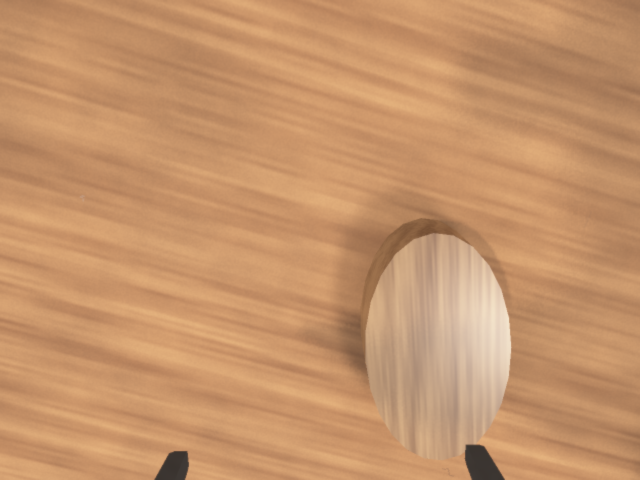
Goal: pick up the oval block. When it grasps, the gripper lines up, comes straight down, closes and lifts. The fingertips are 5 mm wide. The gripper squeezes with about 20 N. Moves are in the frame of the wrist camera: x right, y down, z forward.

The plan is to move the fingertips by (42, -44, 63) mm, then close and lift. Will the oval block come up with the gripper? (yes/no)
yes
